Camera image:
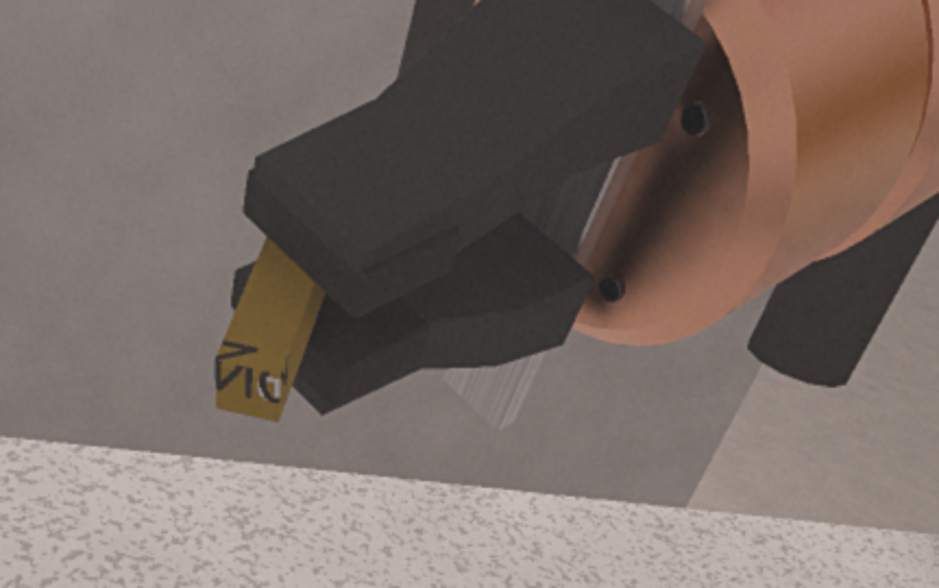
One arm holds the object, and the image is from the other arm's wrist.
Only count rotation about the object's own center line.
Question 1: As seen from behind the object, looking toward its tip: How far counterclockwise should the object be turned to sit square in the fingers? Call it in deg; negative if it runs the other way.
6
